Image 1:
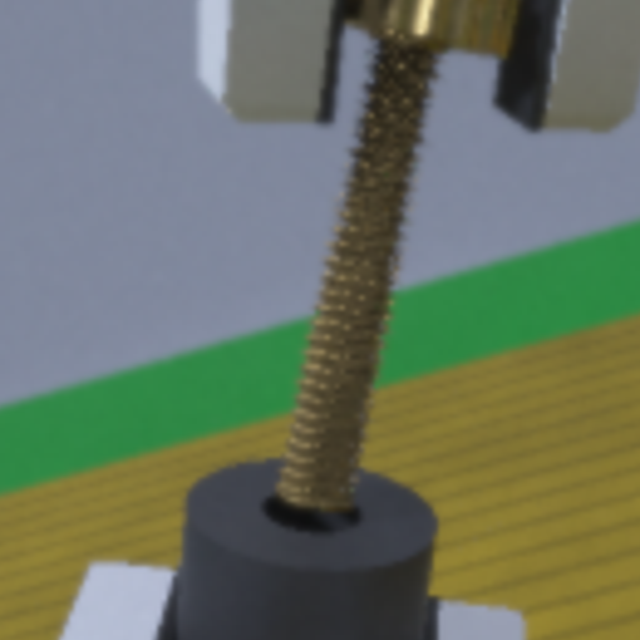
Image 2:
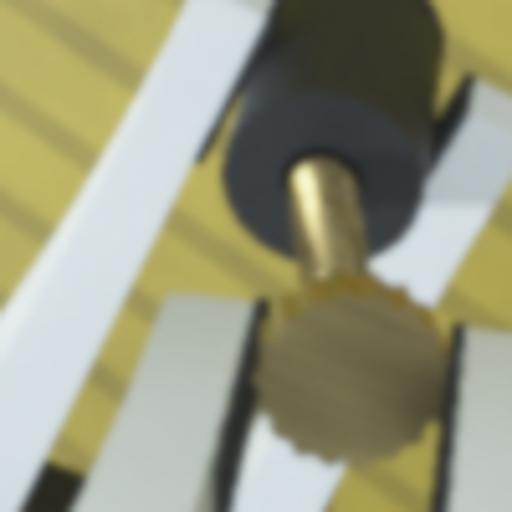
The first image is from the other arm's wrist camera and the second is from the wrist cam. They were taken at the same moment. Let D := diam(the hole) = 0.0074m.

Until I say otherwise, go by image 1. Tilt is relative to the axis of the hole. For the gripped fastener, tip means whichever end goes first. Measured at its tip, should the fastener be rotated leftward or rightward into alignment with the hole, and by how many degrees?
Rightward, 6°

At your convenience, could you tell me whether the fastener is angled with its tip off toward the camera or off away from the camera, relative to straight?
Toward

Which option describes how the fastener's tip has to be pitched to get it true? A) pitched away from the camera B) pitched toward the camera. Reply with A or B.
A
